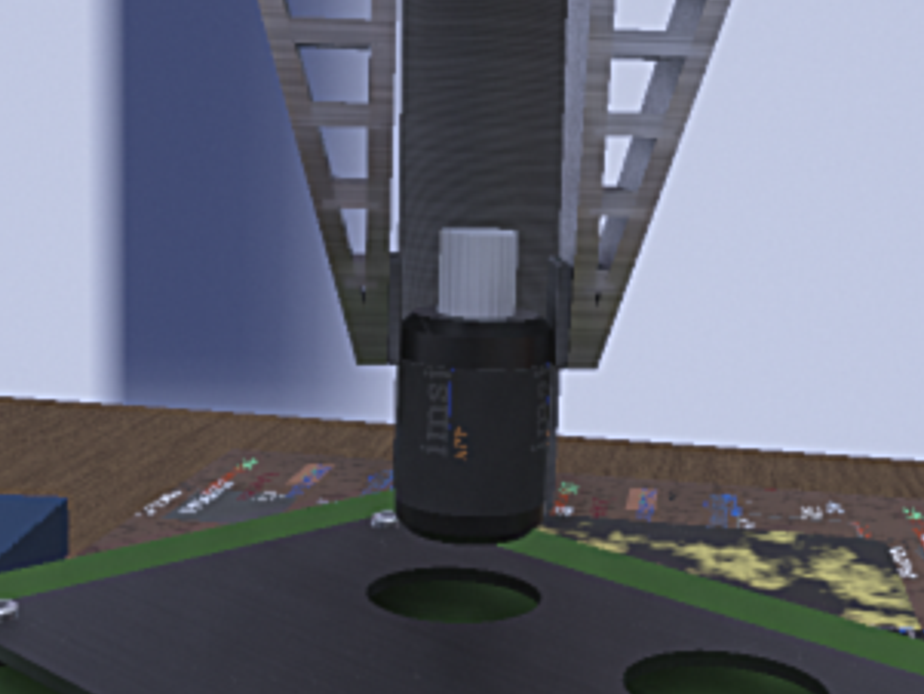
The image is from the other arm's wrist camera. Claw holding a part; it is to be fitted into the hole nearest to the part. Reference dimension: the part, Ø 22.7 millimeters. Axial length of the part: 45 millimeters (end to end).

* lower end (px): (468, 527)
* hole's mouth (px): (453, 593)
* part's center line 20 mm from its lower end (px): (473, 398)
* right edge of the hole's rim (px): (541, 596)
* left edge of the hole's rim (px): (366, 590)
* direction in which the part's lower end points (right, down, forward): [-0.03, 0.98, 0.17]
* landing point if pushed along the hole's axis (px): (466, 593)
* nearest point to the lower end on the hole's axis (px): (456, 527)

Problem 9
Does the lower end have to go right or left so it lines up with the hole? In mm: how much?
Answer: 1.9 mm left

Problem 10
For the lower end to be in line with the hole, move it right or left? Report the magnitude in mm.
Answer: 1.9 mm left
